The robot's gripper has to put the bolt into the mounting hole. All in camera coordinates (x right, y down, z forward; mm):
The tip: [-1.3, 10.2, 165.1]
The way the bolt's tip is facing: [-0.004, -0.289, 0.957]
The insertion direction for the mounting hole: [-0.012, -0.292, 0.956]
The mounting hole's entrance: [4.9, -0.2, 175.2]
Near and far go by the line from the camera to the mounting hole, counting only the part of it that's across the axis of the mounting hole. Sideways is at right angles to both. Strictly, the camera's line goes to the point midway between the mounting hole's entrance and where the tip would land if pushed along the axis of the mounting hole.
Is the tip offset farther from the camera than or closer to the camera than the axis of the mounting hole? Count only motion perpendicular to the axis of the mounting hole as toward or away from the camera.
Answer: Farther
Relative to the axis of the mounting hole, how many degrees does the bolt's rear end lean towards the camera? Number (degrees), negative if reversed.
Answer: 0
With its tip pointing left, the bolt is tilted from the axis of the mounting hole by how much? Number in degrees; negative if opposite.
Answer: 0
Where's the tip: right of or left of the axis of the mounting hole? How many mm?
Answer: Left, 7 mm
